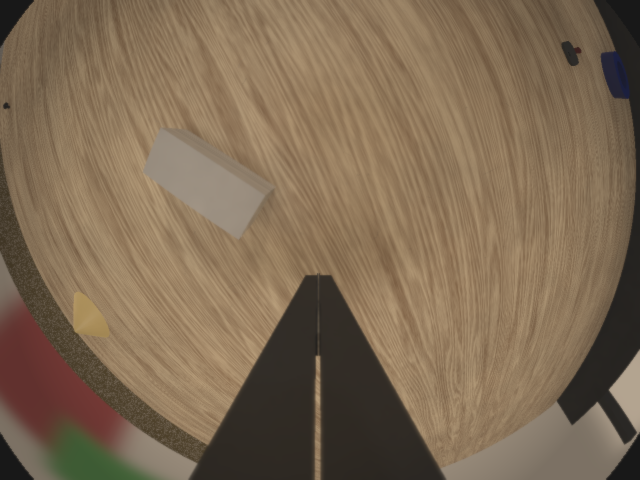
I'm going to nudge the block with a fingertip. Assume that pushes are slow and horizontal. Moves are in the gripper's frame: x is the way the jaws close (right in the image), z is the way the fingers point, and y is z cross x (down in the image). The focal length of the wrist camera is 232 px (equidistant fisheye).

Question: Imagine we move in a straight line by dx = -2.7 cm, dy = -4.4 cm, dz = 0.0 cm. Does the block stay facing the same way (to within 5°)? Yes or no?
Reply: No

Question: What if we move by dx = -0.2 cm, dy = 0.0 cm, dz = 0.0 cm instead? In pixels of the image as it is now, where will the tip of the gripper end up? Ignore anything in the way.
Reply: [314, 283]

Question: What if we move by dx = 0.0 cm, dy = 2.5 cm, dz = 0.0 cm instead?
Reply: [318, 320]
